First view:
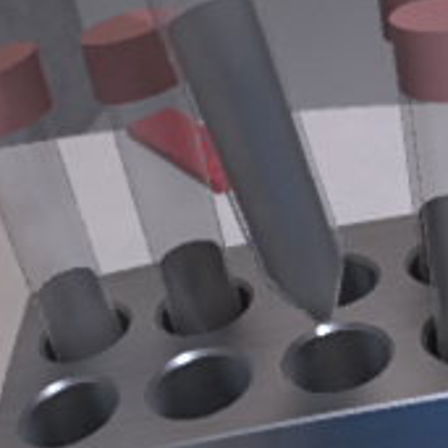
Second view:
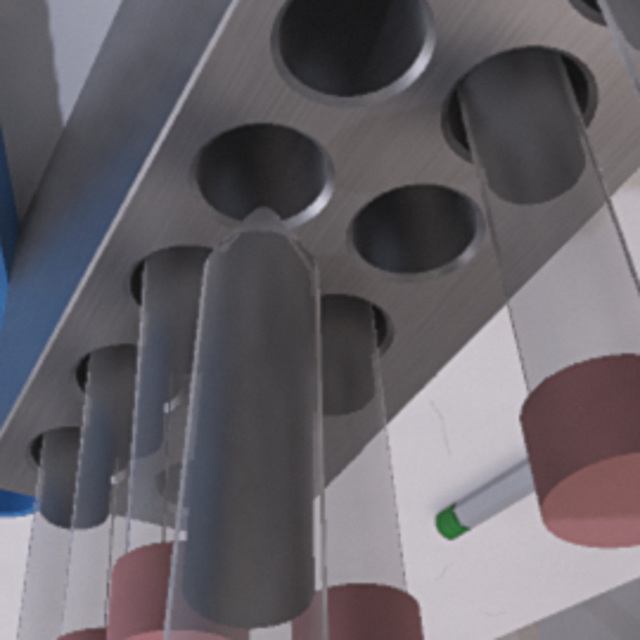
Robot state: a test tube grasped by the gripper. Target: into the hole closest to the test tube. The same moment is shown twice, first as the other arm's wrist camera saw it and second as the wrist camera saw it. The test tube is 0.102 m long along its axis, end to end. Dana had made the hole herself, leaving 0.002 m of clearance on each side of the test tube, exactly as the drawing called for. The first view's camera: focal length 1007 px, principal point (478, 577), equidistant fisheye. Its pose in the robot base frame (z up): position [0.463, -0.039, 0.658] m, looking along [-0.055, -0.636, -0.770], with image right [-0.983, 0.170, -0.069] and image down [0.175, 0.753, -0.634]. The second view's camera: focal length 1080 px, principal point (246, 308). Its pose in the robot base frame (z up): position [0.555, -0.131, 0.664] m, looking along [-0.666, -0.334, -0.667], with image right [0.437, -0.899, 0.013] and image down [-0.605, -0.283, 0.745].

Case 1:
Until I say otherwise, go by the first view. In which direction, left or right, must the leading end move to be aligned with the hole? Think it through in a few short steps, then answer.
Leading end at (324, 318), hole at (337, 356)
Gap along the axis ≈ 8.2 mm
Pushed straight in, it lands at (332, 358)
Its miss has a component of 4.6 px left
Scale that way ≈ 5.93 px/mm
Offset = 4.6 / 5.93 = 0.8 mm
Final answer: Right
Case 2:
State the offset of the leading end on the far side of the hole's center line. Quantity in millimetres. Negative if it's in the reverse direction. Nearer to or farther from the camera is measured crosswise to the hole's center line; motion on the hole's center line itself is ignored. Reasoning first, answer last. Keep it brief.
The first view: leading end at (324, 318), hole at (337, 356)
The second view: leading end at (263, 218), hole at (261, 180)
Let g be the gap along the axis, d the offset away from the first view's camera, and s the offset to the right in the first view
s ≈ -0.8 mm
In the first view it looks 6.4 mm out along the axis: 0.8 g + 0.6 d = 6.4
In the second view it looks 0.1 mm across the axis (right is positive): 0.91 d - 0.42 s = 0.1
Solving: g = 8.2 mm, d = -0.3 mm
Final answer: -0.3
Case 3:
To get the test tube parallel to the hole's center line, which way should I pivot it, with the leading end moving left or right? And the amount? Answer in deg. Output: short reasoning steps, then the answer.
Leading end at (324, 318)
50 mm back along its center line: (225, 57)
If it were straight, that would be at (267, 31)
The difference has a component of 45.9 px left
At about 7.48 px/mm, that's 45.9 / 7.48 = 6.1 mm
Its tail end leans asin(6.1 / 50) = 7° that way, so its leading end points right
Final answer: Left, 7 degrees
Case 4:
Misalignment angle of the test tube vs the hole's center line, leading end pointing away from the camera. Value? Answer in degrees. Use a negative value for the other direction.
6
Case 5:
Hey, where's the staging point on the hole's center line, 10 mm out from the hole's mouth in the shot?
(327, 308)
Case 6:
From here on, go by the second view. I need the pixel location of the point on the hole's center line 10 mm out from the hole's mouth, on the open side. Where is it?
(263, 233)
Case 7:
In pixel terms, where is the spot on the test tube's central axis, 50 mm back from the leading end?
(250, 529)
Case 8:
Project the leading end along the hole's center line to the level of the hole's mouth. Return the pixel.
(262, 175)
